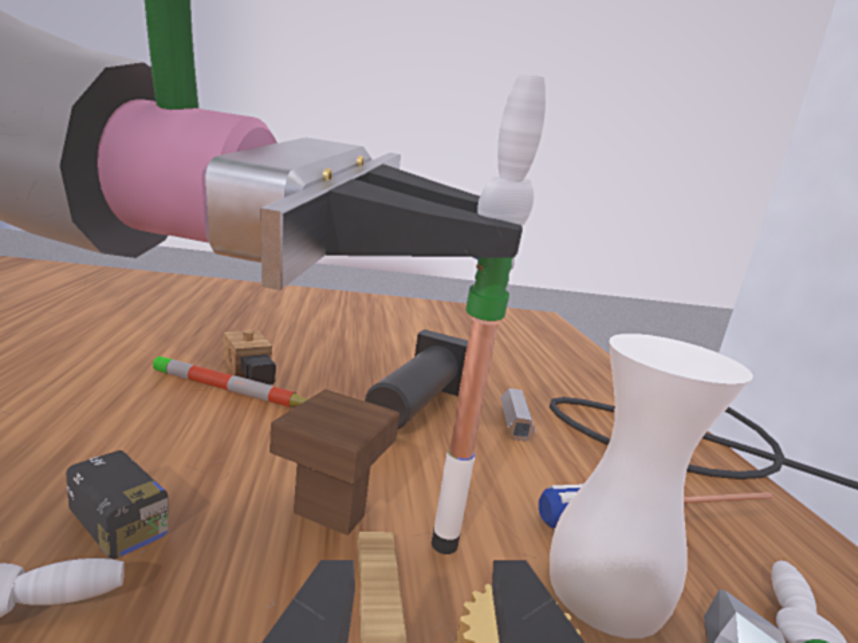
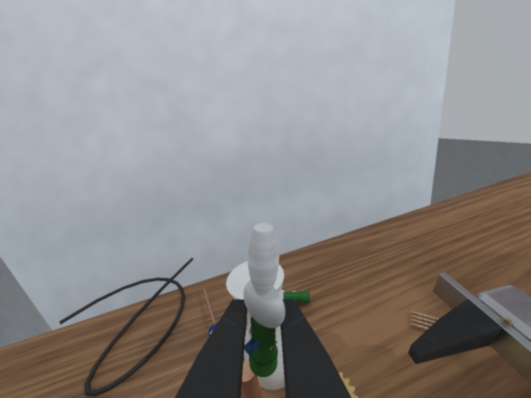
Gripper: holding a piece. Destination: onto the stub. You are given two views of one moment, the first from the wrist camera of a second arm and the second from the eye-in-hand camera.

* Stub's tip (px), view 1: [485, 320]
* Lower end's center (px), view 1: [485, 312]
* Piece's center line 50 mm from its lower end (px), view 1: [511, 176]
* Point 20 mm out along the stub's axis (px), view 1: [494, 271]
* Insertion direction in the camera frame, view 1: [-0.14, 0.94, 0.30]
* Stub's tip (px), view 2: [245, 370]
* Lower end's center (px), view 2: [263, 362]
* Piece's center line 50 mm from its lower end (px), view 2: [263, 286]
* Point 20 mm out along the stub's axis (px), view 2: [238, 345]
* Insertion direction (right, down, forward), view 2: [0.16, 0.92, 0.36]
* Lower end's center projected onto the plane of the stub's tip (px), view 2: [265, 369]
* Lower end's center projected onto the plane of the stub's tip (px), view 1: [482, 327]
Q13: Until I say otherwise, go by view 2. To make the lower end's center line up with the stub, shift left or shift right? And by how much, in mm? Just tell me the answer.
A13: Left, 9.9 mm
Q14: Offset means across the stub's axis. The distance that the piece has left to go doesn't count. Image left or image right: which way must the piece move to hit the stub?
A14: Image left
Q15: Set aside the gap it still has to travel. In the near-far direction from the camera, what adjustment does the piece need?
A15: Move it farther from the camera.
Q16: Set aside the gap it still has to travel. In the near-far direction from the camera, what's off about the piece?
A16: It's too near the camera.
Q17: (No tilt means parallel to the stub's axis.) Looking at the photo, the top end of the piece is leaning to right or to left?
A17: right
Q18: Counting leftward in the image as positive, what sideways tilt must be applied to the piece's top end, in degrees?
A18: 9°
